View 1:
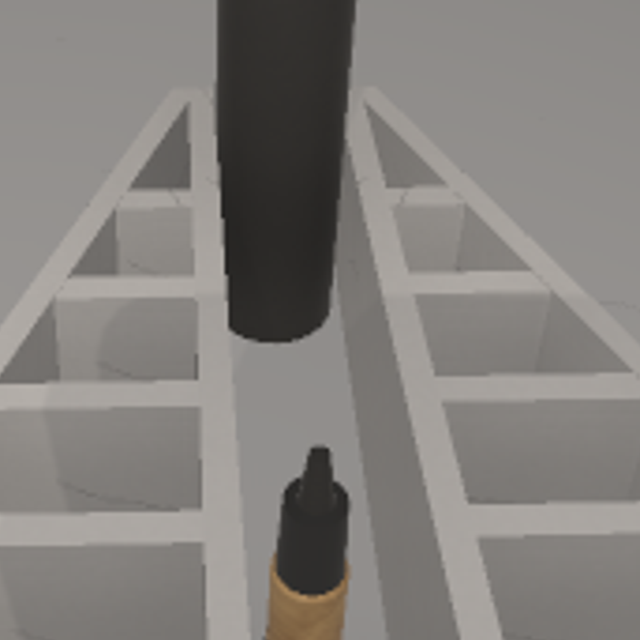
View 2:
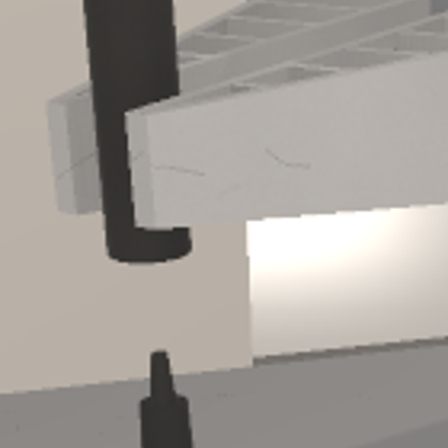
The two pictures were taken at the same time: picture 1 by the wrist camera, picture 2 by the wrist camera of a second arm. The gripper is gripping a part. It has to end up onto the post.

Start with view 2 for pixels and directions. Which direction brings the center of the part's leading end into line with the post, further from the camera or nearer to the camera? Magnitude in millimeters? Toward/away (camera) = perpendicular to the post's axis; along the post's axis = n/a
8 mm further
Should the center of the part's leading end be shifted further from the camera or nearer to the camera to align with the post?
further
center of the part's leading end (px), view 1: (271, 303)
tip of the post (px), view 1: (319, 454)
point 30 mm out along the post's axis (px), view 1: (337, 254)
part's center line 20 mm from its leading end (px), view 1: (278, 156)
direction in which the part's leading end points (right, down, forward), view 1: [-0.01, 0.80, 0.60]
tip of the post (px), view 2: (159, 353)
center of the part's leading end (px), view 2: (149, 253)
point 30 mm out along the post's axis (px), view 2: (143, 164)
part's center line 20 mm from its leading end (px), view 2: (138, 119)
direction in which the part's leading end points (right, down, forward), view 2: [0.03, 0.90, 0.43]
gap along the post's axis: 18 mm
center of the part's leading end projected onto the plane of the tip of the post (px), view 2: (159, 368)
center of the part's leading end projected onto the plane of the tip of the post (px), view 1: (265, 418)
